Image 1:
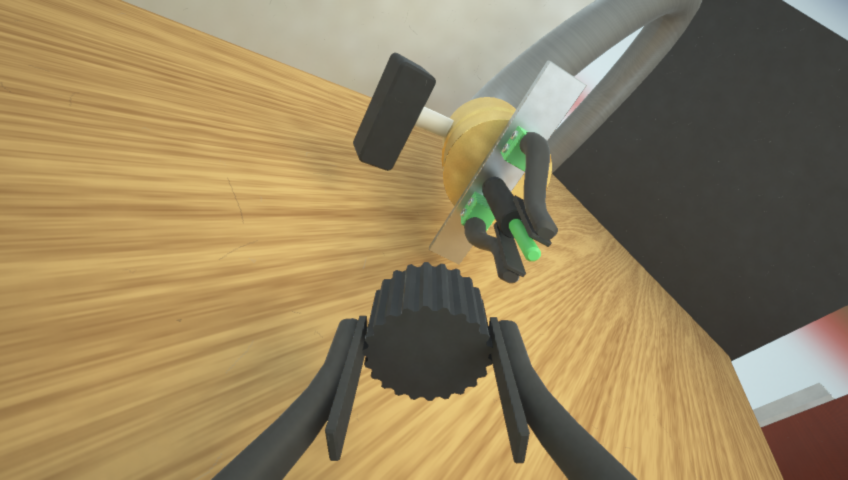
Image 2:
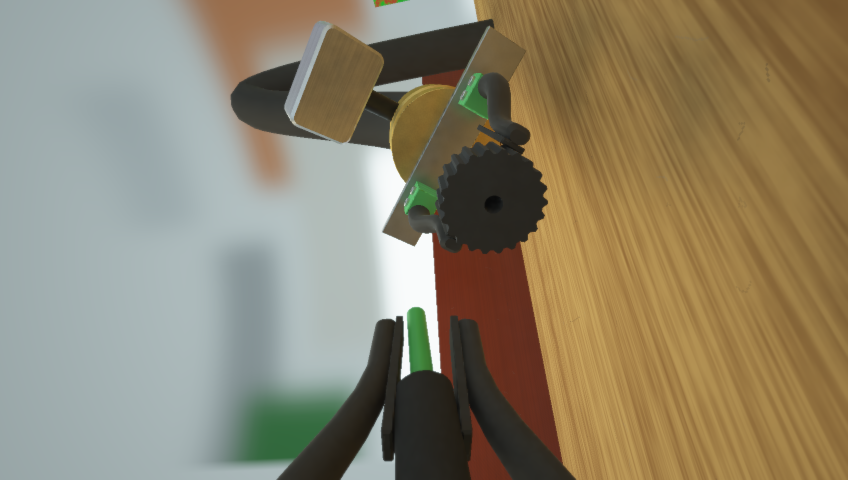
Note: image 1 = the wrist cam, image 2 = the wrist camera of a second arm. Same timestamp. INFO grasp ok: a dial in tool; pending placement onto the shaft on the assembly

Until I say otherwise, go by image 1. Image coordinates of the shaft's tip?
x=533, y=255
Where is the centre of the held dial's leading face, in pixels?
x=428, y=308
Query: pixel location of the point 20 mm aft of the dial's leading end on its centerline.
x=427, y=356
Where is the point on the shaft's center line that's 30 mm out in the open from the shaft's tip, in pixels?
x=562, y=304
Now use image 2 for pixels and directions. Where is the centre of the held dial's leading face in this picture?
x=493, y=204
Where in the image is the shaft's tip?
x=415, y=312
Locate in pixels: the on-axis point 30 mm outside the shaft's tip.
x=411, y=266
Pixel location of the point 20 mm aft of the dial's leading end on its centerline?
x=483, y=189
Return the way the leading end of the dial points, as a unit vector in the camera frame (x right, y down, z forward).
[0.02, 0.38, -0.93]
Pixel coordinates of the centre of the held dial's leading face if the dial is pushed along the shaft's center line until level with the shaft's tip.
x=510, y=225
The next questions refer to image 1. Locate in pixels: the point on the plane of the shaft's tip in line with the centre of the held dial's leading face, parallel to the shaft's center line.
x=428, y=280
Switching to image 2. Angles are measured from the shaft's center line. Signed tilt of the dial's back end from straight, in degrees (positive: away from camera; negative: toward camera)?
+3.3°
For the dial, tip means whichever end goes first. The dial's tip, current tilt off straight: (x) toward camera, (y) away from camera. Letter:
x
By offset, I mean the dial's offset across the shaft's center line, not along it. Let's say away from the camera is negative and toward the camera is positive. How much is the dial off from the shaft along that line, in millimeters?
+17.2 mm
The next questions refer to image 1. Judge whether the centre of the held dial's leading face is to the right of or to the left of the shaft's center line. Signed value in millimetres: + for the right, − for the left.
-38.8
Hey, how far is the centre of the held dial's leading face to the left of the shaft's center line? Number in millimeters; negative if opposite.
+38.8
